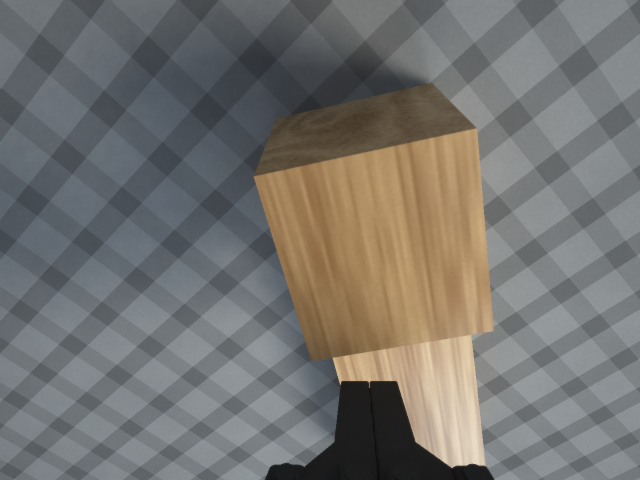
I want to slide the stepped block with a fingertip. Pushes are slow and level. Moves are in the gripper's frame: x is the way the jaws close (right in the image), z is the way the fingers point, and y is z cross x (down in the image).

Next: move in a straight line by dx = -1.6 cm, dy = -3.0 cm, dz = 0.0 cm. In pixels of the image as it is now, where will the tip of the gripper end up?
[306, 315]

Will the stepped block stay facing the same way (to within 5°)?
No.

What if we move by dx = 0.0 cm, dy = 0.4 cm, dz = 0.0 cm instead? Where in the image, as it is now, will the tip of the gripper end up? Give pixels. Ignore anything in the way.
[367, 412]

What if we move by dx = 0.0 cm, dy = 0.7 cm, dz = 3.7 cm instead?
[360, 337]

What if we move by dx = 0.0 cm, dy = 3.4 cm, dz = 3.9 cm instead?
[358, 388]

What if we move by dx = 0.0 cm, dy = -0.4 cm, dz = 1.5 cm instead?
[365, 354]
